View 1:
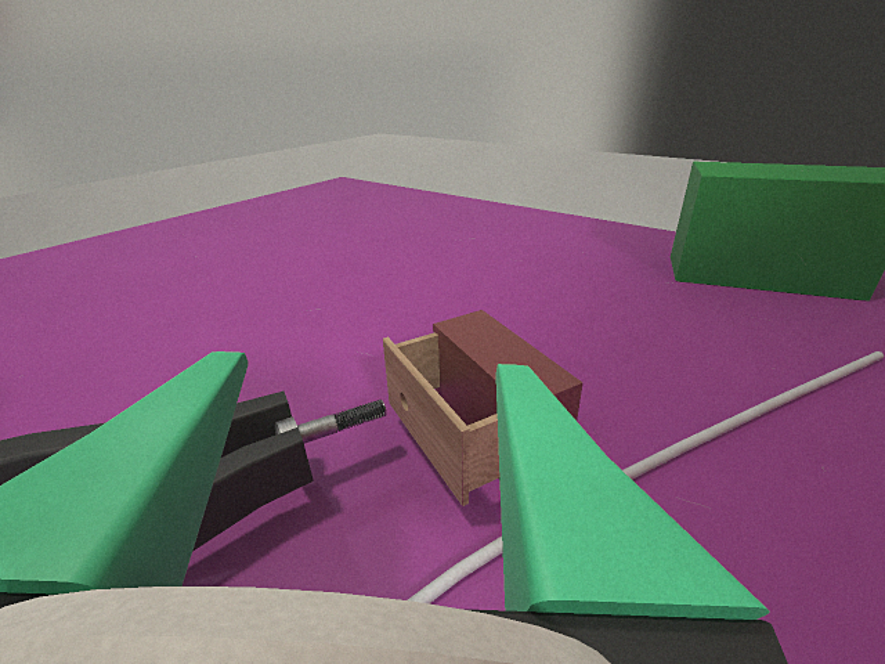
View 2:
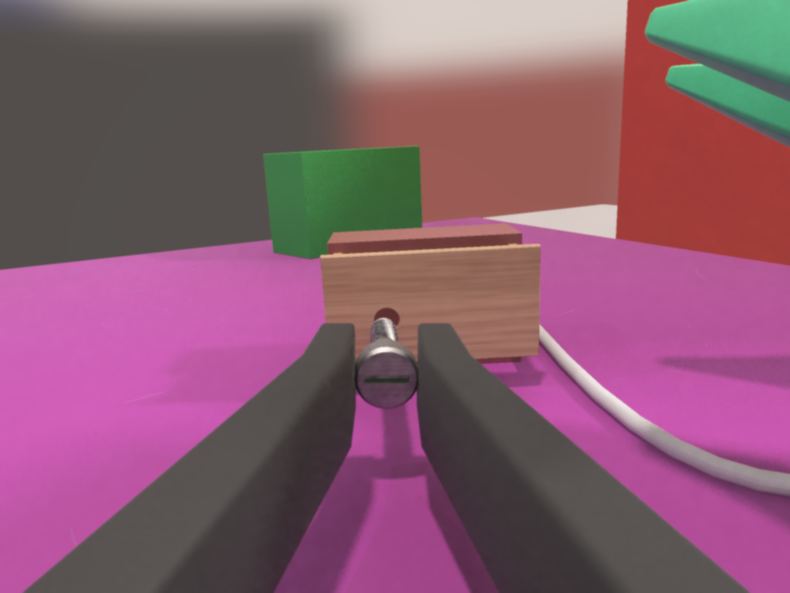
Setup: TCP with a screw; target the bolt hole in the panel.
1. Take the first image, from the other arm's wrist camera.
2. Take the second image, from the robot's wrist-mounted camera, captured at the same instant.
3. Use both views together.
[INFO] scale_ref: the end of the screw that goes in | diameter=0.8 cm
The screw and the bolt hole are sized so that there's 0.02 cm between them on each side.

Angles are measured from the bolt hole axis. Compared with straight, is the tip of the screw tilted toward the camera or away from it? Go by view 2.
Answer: The tip is tilted 3° away from the camera.
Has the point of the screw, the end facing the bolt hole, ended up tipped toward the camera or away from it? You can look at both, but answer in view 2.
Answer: Away from it
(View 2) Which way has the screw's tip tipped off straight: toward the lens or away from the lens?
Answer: Away from the lens, by 3°.
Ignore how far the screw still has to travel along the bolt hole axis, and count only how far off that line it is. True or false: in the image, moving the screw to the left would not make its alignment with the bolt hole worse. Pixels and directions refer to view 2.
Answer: False
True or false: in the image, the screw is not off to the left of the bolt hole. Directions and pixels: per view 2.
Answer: False
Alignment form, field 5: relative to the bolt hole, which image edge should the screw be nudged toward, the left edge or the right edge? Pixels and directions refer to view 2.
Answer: Right edge
